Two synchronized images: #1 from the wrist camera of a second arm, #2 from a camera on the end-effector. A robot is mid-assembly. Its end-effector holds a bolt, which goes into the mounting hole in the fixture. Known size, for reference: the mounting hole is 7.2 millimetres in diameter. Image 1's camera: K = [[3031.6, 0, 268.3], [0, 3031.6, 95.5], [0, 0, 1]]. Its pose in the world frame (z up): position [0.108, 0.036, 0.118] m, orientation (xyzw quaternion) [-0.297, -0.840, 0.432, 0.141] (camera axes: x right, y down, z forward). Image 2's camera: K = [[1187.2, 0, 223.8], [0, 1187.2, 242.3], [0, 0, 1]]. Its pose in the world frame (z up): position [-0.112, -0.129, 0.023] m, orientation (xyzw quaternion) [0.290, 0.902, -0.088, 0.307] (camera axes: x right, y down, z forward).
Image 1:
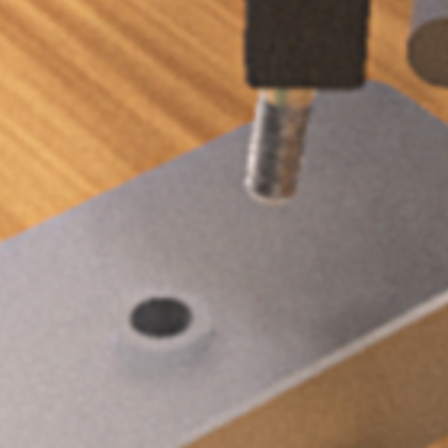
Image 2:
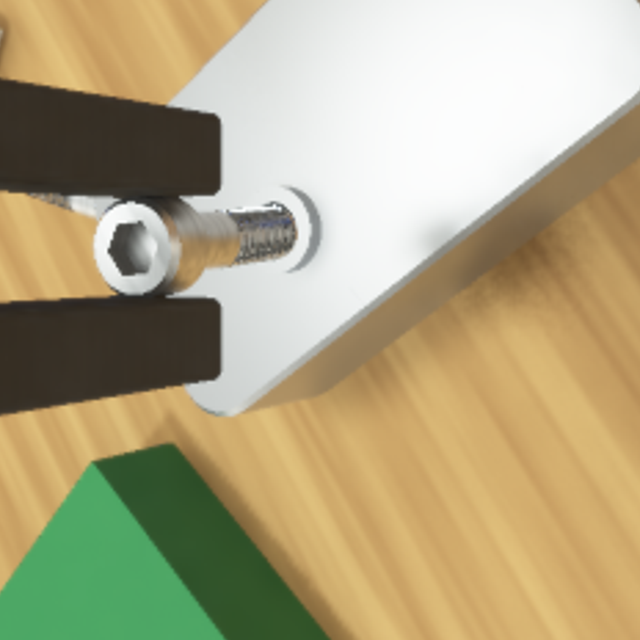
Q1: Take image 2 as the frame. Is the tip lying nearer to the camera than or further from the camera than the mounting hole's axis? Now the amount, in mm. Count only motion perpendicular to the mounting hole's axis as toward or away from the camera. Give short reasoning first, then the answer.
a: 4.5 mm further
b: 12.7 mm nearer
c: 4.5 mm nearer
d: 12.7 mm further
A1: Image 2: tip at (274,233), mounting hole at (273,229)
Image 1: tip at (271,186), mounting hole at (161,317)
Let g be the gap along the axis, d the offset away from image 2's camera, and s the offset downward in image 2
s ≈ 0.4 mm
In image 2 it looks -0.2 mm out along the axis: 0.57 g + 0.82 d = -0.2
In image 1 it looks 13.5 mm out along the axis: 0.77 g - 0.64 s = 13.5
Solving: g = 17.9 mm, d = -12.7 mm
Final answer: b

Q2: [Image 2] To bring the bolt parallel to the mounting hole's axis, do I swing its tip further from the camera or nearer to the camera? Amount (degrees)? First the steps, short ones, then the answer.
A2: Tip at (274,233)
20 mm back along its center line: (179,243)
If it were straight, that would be at (155,235)
The difference has a component of 23.0 px nearer to the camera
At about 8.06 px/mm, that's 23.0 / 8.06 = 2.9 mm
Its rear end leans asin(2.9 / 20) = 8° that way, so its tip points further from the camera
Final answer: nearer, 8°

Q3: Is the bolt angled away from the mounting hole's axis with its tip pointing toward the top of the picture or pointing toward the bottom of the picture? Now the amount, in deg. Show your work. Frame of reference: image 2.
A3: Tip at (274,233)
20 mm back along its center line: (179,243)
If it were straight, that would be at (155,235)
The difference has a component of 8.1 px toward the bottom of the picture
At about 10.52 px/mm, that's 8.1 / 10.52 = 0.8 mm
Its rear end leans asin(0.8 / 20) = 2° that way, so its tip points toward the top of the picture
Final answer: up, 2°

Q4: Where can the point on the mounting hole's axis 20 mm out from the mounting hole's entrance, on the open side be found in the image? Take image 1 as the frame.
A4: (153,175)

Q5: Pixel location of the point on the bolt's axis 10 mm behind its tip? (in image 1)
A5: (283,114)

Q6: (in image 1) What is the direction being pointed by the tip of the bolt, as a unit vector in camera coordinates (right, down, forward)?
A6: [-0.13, 0.79, 0.61]

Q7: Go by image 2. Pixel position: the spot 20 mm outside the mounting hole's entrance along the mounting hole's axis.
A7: (172,231)

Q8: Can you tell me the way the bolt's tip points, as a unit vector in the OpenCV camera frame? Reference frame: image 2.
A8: [0.48, -0.06, 0.87]

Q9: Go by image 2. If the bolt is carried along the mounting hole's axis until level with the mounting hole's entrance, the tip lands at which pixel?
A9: (359,231)

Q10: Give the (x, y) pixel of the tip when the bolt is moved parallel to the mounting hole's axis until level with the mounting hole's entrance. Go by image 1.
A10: (274,313)

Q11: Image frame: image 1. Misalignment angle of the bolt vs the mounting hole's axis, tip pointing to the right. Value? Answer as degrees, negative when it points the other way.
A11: -8

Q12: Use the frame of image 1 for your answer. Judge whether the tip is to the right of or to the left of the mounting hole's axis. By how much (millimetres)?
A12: right, 12.7 mm

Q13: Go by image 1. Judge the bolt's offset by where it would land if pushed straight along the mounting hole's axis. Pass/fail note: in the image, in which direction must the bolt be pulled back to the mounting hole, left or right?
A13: Left
